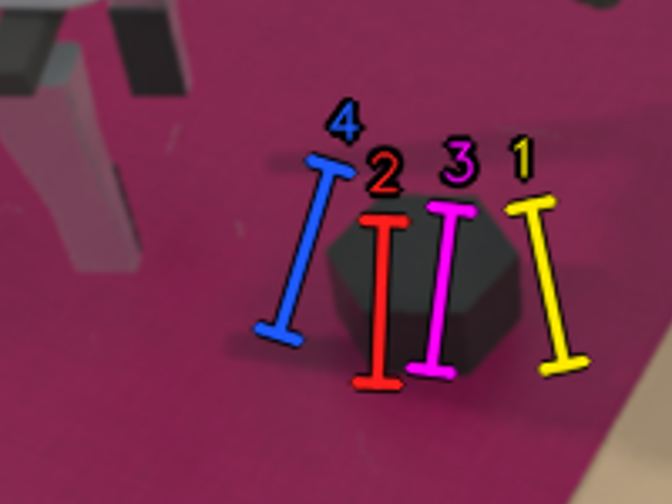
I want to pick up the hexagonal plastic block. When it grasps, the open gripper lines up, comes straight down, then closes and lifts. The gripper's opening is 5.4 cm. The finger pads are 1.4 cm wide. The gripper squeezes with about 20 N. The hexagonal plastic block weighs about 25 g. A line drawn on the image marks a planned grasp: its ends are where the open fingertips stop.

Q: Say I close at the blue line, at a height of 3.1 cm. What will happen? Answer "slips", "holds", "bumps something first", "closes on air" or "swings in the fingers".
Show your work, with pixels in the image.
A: Open fingertips: [278, 334] and [330, 166]
Way in: clear.
Between the pads: nothing. They close 1.0 cm short of it.
Answer: closes on air
